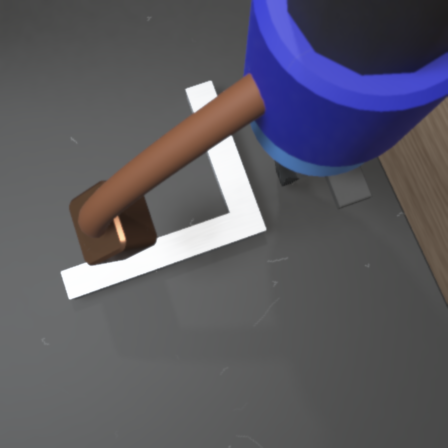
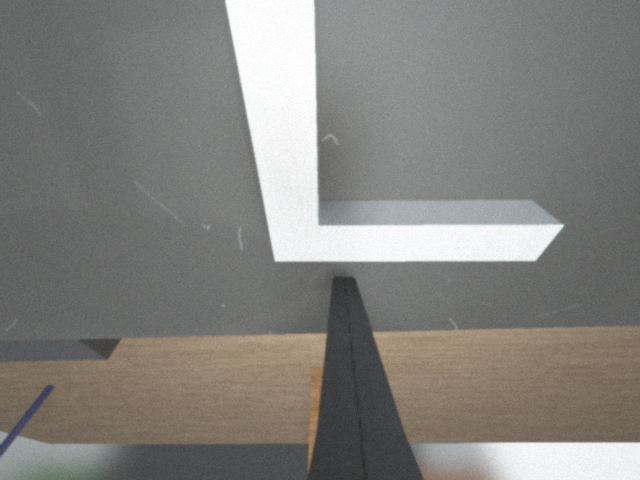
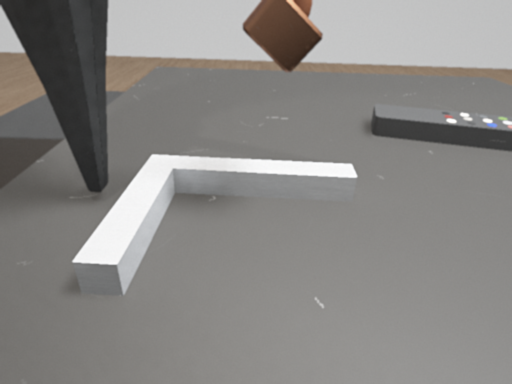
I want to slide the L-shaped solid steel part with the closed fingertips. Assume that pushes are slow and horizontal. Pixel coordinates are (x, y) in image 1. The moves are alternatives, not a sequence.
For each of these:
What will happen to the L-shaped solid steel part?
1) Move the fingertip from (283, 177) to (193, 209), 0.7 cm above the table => It slides along with almost no turn.
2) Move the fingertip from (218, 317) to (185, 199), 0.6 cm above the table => It slides along with almost no turn.
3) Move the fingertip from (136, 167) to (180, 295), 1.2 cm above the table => It slides, and turns counterclockwise by about 20° (seen from above).
